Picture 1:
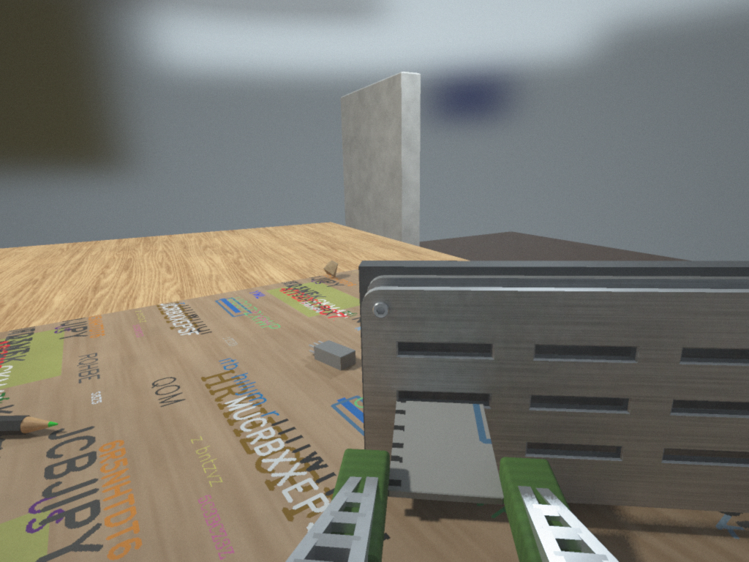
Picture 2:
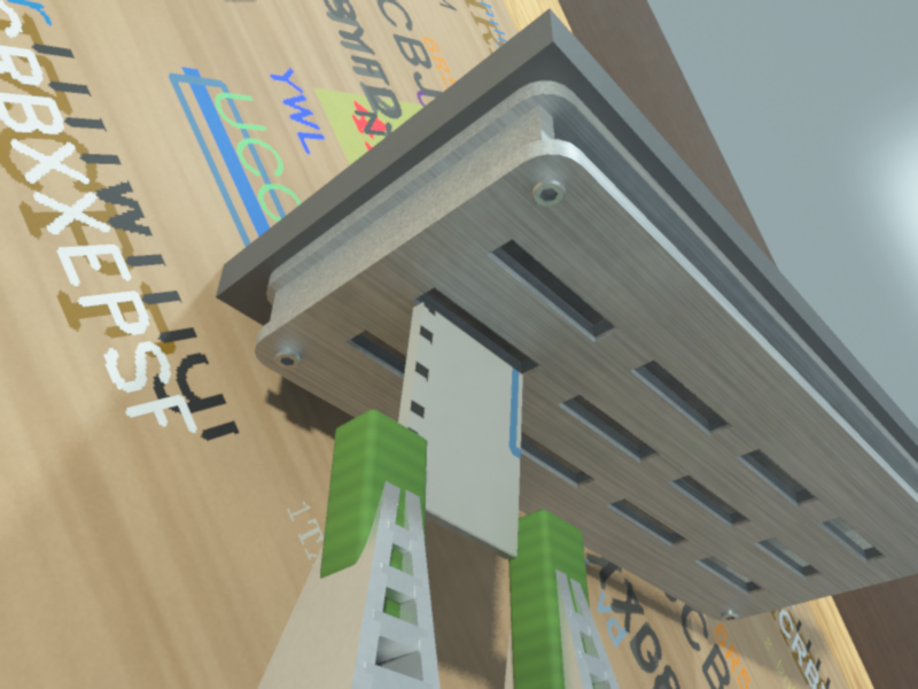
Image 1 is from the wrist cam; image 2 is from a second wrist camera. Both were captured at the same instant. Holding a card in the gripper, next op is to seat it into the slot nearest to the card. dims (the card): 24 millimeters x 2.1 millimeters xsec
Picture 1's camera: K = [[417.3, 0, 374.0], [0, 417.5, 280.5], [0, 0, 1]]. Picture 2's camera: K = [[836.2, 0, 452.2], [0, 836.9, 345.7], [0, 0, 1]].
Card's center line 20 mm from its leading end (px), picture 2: (462,452)
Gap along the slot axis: 1 mm
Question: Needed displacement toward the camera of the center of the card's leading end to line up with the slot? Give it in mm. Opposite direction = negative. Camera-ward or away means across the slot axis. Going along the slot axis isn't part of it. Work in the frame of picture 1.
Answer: 1
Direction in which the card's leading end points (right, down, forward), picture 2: [0.08, -0.81, 0.59]
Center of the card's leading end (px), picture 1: (439,405)
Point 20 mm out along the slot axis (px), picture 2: (481,442)
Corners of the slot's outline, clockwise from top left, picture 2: (415,301), (434,290), (539,367), (521,376)
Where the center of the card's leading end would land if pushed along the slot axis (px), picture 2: (470,334)
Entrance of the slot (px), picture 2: (480,336)
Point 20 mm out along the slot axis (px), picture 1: (448,444)
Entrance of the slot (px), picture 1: (443,399)
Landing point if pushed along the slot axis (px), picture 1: (438,402)
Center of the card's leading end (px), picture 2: (470,341)
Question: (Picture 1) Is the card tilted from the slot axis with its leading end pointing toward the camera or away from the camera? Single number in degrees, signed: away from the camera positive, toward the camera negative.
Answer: -4
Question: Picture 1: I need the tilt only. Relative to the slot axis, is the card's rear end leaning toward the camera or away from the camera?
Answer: Away
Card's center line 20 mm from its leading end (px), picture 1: (442,456)
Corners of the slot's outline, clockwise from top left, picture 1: (398,391), (490,394), (489,407), (398,403)
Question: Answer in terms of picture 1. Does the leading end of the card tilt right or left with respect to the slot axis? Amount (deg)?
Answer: Right, 1°
